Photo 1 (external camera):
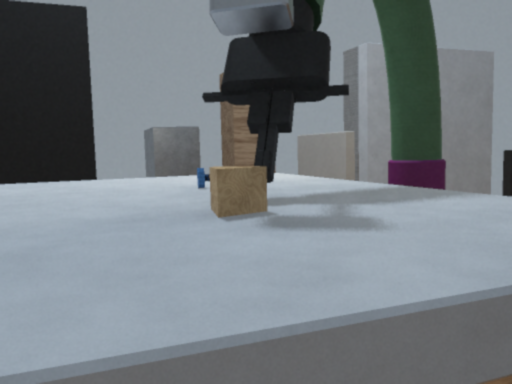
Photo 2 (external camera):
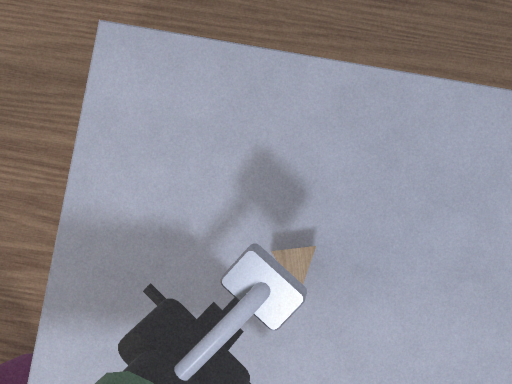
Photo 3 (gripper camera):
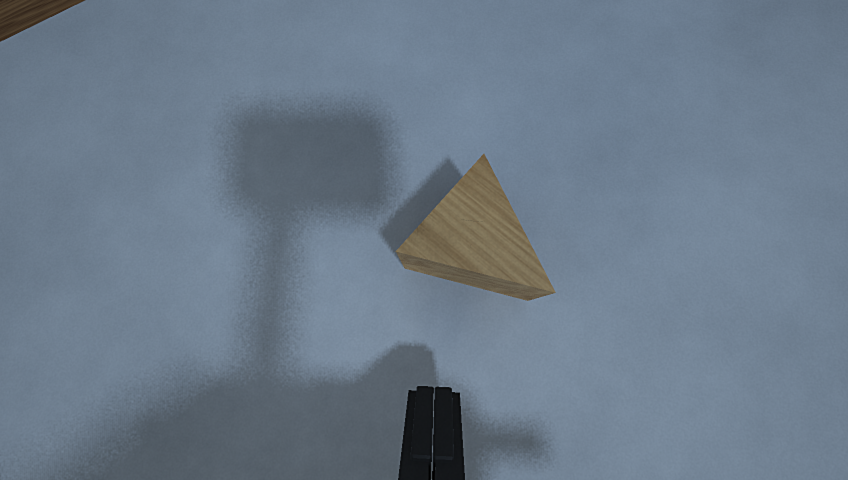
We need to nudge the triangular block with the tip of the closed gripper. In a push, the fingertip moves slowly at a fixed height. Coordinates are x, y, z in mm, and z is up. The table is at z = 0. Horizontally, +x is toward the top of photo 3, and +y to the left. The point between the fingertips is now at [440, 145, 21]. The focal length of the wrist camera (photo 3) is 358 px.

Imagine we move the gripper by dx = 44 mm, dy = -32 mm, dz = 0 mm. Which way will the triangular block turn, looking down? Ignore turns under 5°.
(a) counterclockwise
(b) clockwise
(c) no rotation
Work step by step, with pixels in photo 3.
The push goes from [433, 405] to [529, 258].
In photo 3, it goes mostly up.
The center of mass is at [472, 242].
The push's line passes right of the center of mass.
Pushing up, right of the center of mass, turns it counterclockwise.
Answer: a

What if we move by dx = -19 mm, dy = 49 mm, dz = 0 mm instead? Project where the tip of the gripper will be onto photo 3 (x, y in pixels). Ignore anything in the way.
[266, 476]
